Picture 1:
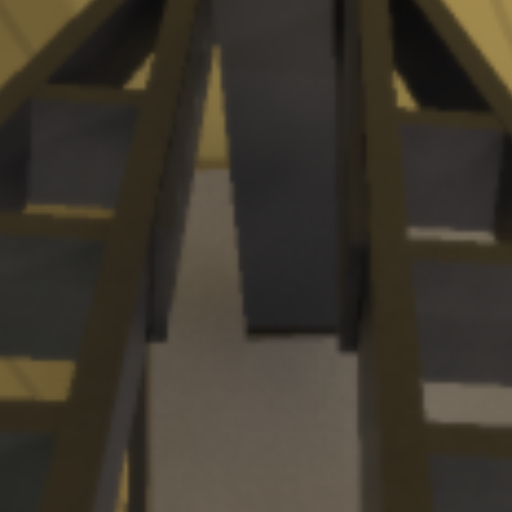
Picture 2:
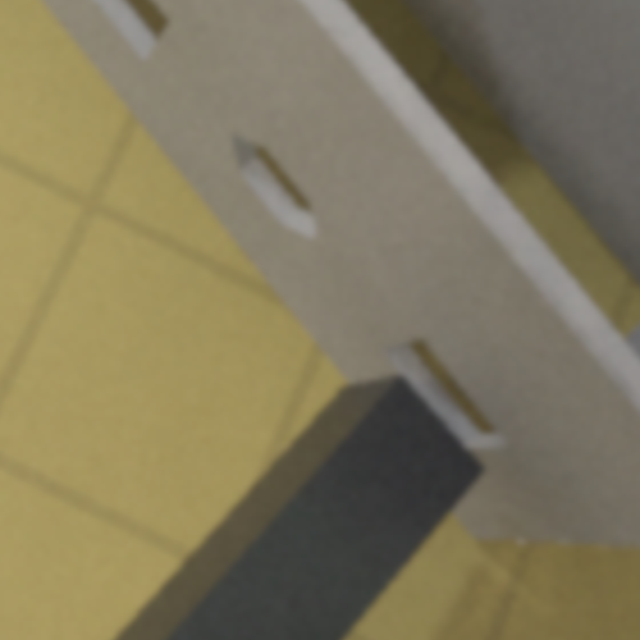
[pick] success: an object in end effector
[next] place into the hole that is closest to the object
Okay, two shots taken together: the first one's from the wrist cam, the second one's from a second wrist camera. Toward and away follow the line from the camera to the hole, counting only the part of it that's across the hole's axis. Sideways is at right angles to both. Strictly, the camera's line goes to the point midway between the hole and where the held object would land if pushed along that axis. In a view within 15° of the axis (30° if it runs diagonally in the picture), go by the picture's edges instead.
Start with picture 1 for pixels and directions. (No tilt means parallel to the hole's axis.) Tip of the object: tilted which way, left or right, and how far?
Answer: 4° to the right

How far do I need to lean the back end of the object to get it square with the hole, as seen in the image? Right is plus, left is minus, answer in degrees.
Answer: 4°

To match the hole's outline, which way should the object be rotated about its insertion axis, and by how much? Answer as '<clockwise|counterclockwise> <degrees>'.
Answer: counterclockwise 6

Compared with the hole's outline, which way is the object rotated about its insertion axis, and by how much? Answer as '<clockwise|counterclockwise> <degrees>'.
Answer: clockwise 6

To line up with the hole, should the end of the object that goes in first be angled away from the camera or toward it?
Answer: toward

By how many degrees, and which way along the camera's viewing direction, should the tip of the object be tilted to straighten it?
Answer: 10° toward the camera

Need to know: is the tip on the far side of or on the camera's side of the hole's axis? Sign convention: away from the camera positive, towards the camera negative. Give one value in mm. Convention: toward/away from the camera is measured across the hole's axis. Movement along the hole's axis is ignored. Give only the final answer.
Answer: -1

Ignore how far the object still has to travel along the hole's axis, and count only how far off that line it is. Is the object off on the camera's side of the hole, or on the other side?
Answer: the camera's side
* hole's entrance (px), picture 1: [292, 301]
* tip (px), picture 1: [295, 284]
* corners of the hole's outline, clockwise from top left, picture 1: [241, 266], [336, 263], [345, 338], [245, 342]
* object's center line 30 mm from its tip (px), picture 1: [282, 74]
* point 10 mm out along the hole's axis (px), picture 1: [297, 224]
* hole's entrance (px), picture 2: [443, 395]
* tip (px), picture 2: [412, 426]
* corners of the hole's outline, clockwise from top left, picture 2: [382, 350], [422, 338], [509, 445], [462, 449]
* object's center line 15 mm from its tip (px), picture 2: [279, 578]
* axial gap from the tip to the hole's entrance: 4 mm
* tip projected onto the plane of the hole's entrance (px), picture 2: [448, 394]
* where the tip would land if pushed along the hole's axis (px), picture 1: [292, 311]

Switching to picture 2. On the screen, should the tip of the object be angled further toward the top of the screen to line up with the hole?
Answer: No

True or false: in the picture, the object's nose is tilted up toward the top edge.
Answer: True
